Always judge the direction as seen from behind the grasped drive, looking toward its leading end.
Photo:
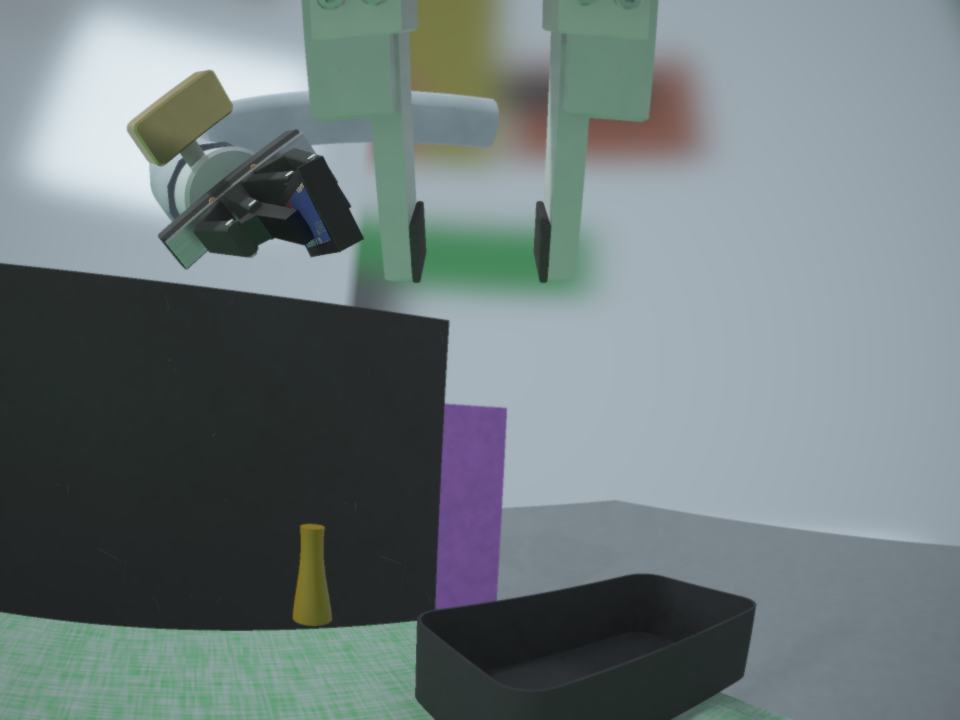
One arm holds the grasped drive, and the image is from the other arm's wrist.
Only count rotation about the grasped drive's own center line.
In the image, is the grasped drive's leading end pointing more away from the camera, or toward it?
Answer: toward

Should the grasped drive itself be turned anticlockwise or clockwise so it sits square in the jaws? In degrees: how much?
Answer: 12 degrees clockwise
